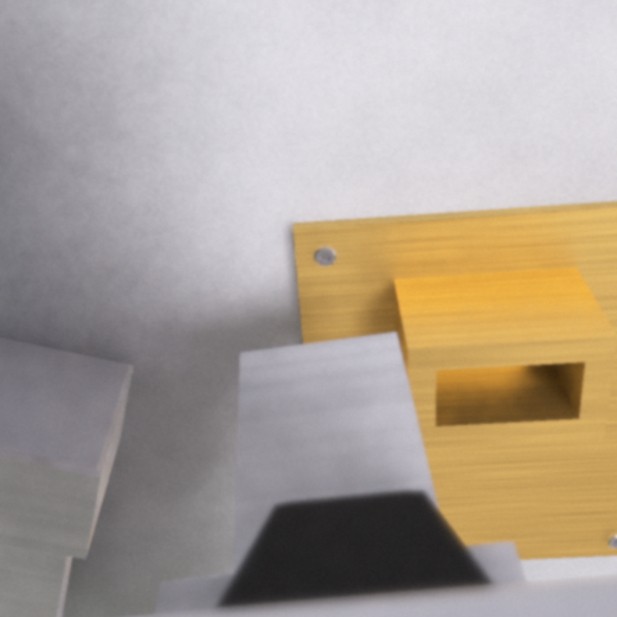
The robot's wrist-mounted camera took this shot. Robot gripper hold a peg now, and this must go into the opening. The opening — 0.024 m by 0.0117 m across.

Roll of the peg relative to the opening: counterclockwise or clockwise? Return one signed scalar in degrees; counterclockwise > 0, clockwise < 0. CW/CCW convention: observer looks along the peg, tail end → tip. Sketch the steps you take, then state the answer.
Across its tip, its midline runs from (254, 375) to (390, 357)
Matched to the opening, that would run from (253, 372) to (390, 361)
So it's rolled about 4° counterclockwise
Final answer: 4
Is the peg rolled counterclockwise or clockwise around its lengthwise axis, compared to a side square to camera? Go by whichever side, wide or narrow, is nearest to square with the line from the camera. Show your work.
Across its tip, its midline runs from (254, 375) to (390, 357)
Square to the camera, that would run from (253, 373) to (390, 359)
So it's rolled about 2° counterclockwise
Final answer: Counterclockwise
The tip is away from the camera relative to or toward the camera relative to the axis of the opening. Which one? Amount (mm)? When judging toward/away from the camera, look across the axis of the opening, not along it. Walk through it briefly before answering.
Tip at (321, 366), opening at (508, 395)
Gap along the axis ≈ 8.5 mm
Pushed straight in, it lands at (320, 335)
Its miss has a component of 93.1 px toward the camera
Scale that way ≈ 5.03 px/mm
Offset = 93.1 / 5.03 = 18.5 mm
Final answer: 18.5 mm toward
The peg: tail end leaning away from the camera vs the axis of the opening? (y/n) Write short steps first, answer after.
If it were straight, the peg would be seen about 35° from end-on
It's seen about 37° from end-on
Its tail end leans 37 - 35 = 2° away from the camera, so its tip points toward the camera
Final answer: Yes
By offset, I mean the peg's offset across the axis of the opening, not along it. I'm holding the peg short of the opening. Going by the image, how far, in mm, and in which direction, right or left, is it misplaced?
27.8 mm, left
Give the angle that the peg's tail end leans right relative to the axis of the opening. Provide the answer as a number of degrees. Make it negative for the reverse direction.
2
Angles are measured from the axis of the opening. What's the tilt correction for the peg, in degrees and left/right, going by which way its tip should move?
2° right
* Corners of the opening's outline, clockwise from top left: (436, 370), (585, 361), (579, 418), (435, 426)
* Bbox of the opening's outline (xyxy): [435, 361, 585, 426]
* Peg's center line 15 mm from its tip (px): (328, 433)
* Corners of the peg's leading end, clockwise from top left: (249, 353), (387, 334), (392, 379), (258, 396)
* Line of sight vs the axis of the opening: 39 degrees
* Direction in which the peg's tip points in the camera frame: [-0.02, -0.52, 0.85]
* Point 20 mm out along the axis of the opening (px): (538, 478)
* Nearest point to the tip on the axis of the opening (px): (520, 427)
